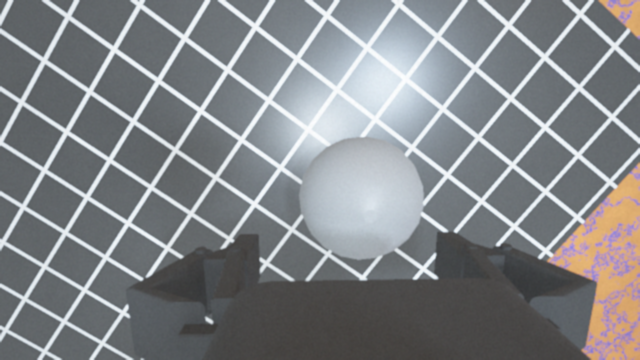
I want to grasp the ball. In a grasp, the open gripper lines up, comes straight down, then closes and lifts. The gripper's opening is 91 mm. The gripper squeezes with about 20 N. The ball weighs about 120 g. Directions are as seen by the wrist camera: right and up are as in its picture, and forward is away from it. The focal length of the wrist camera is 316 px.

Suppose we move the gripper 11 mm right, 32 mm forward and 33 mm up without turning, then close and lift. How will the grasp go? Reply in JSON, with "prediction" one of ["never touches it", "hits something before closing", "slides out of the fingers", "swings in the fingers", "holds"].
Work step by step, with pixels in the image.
Open fingertips: [286, 190] and [433, 188]
Their height above the table: 30 mm
Way in: clear.
The fingers overlap it by 42 mm from their tips.
Width at the pads: 72 mm
Once gripped, the pads press on it head-on.
Weight: about 120 g
Center of mass: [360, 197], 4 mm horizontally from the middle of where it's gripped
The pads can hold that.
Answer: {"prediction": "holds"}

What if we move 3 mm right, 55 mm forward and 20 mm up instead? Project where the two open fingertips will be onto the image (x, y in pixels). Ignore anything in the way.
[280, 206] and [411, 205]

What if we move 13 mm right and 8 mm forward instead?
[286, 251] and [453, 249]

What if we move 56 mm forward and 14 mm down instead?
[275, 255] and [406, 254]

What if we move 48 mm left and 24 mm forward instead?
[187, 245] and [340, 243]
